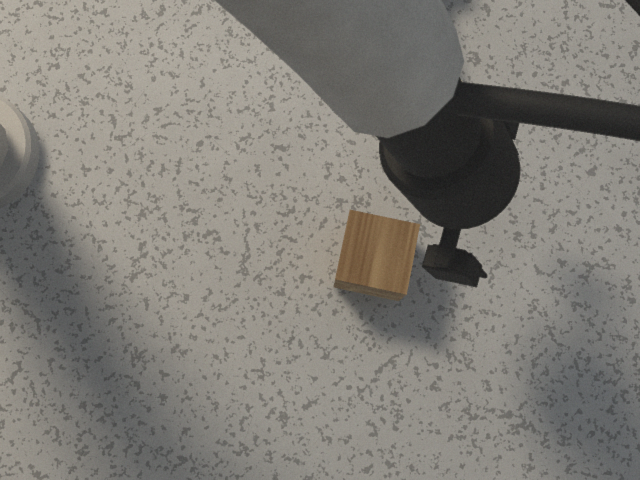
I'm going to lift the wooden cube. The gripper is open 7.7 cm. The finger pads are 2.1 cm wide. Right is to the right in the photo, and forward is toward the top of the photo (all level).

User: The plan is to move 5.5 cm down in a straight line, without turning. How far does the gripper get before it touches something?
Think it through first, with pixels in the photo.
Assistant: Path of the gripper's tip: (487, 212) to (469, 229)
Height above the table: 8.6 cm to 3.1 cm
Nothing is in the way.
Answer: All the way
